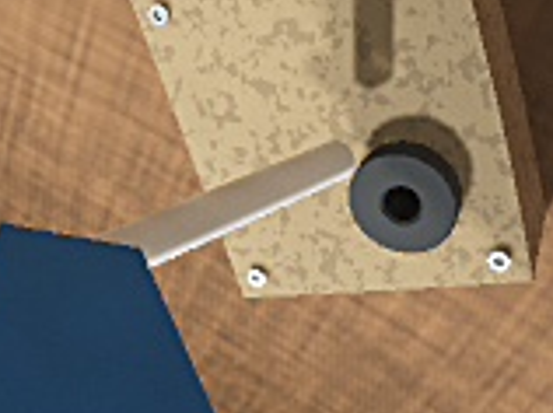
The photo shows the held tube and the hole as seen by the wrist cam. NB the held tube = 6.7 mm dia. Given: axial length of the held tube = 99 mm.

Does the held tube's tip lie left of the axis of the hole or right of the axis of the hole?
Left
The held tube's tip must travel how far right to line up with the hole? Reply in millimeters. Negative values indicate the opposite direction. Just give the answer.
+14
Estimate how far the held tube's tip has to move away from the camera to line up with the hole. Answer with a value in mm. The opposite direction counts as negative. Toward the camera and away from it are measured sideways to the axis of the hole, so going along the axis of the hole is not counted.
+5
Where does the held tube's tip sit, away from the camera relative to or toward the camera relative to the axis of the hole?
Toward
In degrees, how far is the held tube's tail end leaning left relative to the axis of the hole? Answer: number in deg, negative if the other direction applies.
+19.2
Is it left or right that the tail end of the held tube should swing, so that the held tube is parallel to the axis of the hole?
Right
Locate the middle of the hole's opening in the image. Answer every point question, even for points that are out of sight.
(401, 205)
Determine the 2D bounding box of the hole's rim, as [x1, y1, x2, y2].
[382, 187, 420, 222]
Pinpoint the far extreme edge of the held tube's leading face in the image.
(330, 172)
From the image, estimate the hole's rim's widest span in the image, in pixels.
39 px
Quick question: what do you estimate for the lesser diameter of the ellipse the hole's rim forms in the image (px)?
33 px
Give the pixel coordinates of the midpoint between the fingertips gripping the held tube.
(56, 273)
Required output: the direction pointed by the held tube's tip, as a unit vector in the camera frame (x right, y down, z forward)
[0.75, -0.29, 0.59]
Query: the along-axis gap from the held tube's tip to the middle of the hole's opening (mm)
5 mm
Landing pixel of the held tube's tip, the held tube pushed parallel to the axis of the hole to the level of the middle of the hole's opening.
(347, 145)
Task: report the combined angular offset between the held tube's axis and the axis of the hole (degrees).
19.2°
